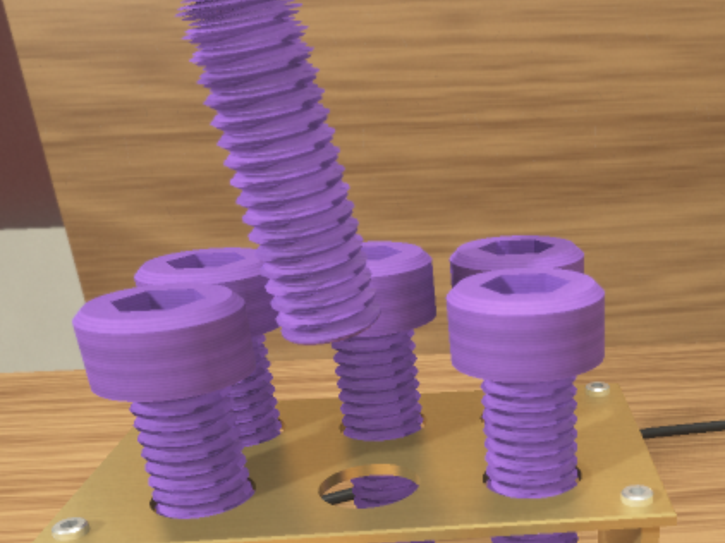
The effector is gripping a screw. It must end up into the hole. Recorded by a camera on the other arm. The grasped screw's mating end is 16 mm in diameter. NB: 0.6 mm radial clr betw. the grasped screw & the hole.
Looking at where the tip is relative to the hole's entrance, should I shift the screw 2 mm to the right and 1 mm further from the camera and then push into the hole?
Not yet. Tilt the screw's rear end 8° to the right and 6° further from the camera, pivoting on its tip. Then make that move, and push it straight in.
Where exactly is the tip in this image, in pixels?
(332, 324)
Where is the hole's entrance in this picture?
(369, 485)
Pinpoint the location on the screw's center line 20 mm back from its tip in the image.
(293, 193)
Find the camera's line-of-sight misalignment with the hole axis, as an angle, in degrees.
65
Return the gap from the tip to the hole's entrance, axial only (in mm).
29
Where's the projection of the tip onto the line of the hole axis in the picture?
(347, 321)
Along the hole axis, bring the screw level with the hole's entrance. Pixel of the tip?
(355, 489)
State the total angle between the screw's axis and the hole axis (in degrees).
10
